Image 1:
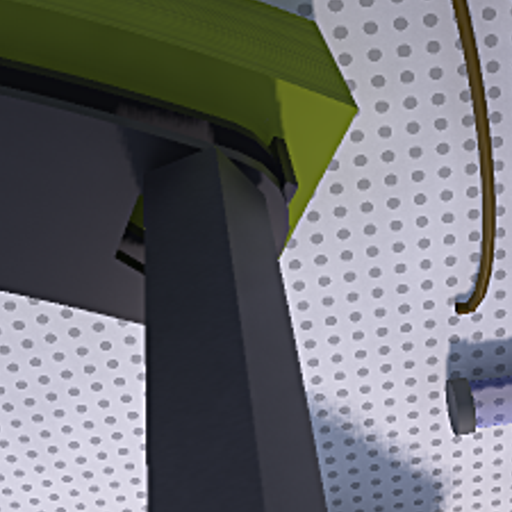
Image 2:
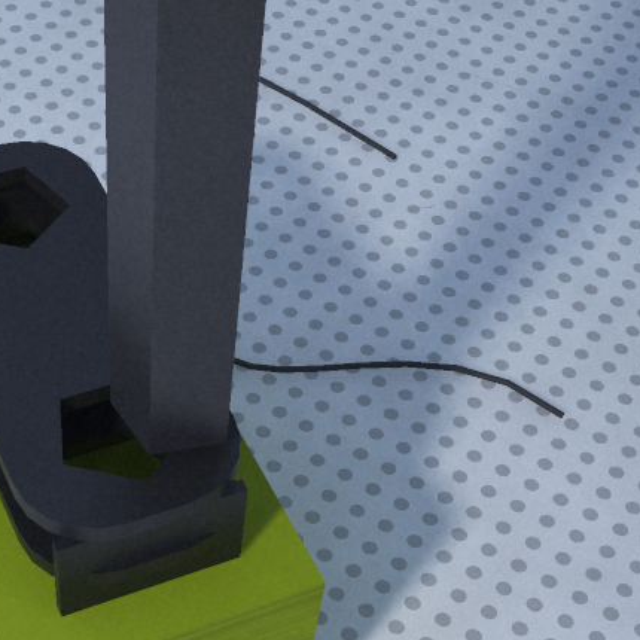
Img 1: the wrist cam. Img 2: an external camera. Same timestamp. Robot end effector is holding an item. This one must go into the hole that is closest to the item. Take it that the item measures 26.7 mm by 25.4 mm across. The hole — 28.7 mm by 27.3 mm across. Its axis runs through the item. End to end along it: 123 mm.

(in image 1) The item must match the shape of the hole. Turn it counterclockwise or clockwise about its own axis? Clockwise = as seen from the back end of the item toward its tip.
Clockwise
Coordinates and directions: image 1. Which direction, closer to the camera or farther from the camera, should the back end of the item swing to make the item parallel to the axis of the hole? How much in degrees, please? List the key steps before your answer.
If it were straight, the item would be seen about 29° from end-on
It's seen about 29° from end-on
Its back end leans 29 - 29 = 0°
=> 0 deg
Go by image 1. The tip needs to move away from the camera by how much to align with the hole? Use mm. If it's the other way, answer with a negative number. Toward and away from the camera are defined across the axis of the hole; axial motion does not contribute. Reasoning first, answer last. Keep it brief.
Image 1: tip at (200, 200), hole at (177, 240)
Image 2: tip at (176, 407), hole at (119, 428)
Let g be the gap along the axis, d the offset away from image 1's camera, and s the offset to the right in image 1
s ≈ 5.8 mm
In image 1 it looks -8.7 mm out along the axis: 0.53 g + 0.85 d - 0.02 s = -8.7
In image 2 it looks 4.4 mm out along the axis: 0.64 g - 0.55 d - 0.54 s = 4.4
Solving: g = 2.0 mm, d = -11.4 mm
=> 11.4
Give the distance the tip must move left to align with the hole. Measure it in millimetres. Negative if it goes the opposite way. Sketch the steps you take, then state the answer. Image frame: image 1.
Tip at (200, 200), hole at (177, 240)
Gap along the axis ≈ 2.0 mm
Pushed straight in, it lands at (200, 196)
Its miss has a component of 25.9 px right
Scale that way ≈ 4.5 px/mm
Offset = 25.9 / 4.5 = 5.8 mm
=> 5.8
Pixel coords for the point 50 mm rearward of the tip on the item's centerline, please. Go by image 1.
(214, 337)
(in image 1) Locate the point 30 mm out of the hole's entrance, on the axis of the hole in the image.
(182, 317)
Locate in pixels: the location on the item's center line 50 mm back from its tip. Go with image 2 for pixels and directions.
(183, 231)
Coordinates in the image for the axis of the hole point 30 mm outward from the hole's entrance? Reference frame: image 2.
(118, 330)
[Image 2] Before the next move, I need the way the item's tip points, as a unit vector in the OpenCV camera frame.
[-0.04, 0.58, 0.82]
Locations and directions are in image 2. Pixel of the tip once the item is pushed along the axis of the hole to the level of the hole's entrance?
(175, 413)
